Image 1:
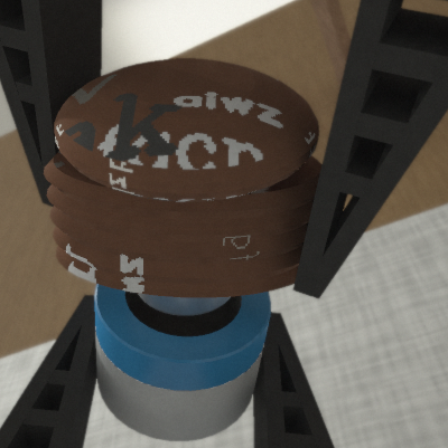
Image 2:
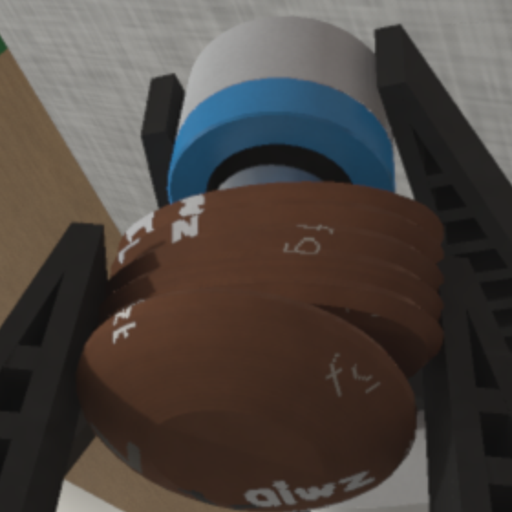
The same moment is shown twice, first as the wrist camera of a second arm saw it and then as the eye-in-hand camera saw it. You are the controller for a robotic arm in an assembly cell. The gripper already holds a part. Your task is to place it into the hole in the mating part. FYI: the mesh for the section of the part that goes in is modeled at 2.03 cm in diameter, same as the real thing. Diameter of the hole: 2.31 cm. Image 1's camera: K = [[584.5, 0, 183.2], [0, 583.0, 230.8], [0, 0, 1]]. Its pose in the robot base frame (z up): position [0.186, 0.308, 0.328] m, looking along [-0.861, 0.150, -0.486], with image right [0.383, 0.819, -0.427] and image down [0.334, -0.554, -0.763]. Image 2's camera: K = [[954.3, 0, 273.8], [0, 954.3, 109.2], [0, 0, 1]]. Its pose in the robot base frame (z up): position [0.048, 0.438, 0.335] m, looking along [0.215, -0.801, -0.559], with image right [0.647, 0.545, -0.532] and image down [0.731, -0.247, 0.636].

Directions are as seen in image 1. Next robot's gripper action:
Swing the part's tail end 3.7 deg right, pivoting on its leading end. Then guide it straight in.
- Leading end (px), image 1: x=185, y=282
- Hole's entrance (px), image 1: x=183, y=293
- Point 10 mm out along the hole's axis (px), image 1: x=187, y=254
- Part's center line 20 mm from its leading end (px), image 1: x=186, y=194
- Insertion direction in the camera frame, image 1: [-0.07, 0.80, 0.60]
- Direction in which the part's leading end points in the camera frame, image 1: [-0.01, 0.82, 0.57]
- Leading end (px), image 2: x=279, y=211
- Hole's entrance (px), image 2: x=280, y=199
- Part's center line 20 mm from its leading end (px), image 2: x=260, y=319
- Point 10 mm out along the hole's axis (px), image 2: x=276, y=249
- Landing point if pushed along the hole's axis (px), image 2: x=281, y=198
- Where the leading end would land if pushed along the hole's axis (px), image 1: x=184, y=292
